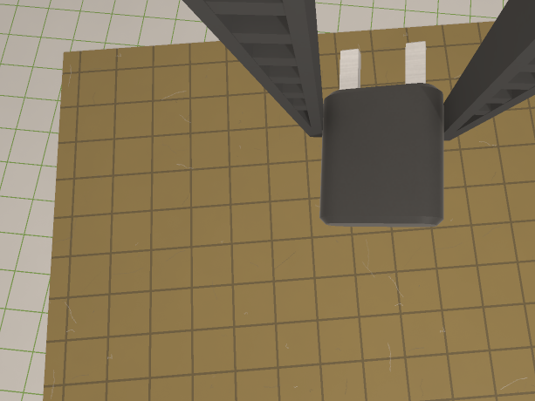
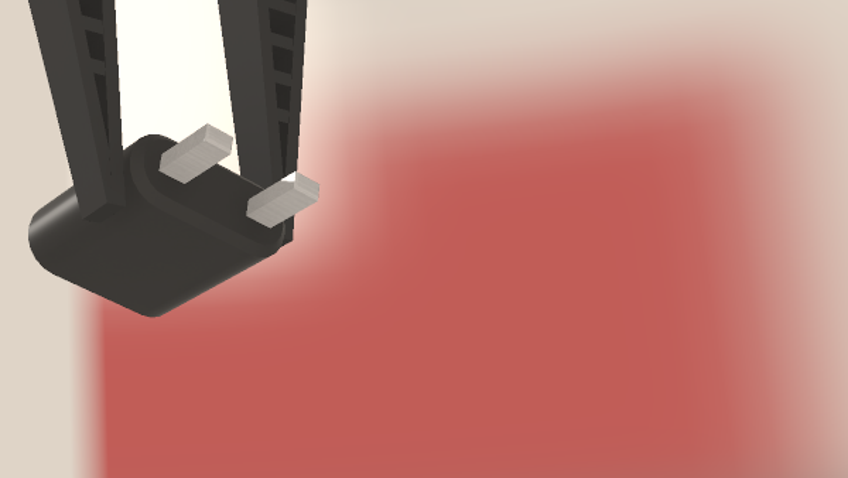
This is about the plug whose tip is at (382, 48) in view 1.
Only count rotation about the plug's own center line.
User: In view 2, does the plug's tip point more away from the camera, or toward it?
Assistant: Toward
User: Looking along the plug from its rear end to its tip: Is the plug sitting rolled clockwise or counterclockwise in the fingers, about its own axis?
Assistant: Counterclockwise
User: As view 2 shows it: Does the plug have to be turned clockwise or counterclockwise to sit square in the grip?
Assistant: Counterclockwise
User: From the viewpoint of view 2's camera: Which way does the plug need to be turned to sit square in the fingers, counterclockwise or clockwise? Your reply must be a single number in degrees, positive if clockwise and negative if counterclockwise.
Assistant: -15
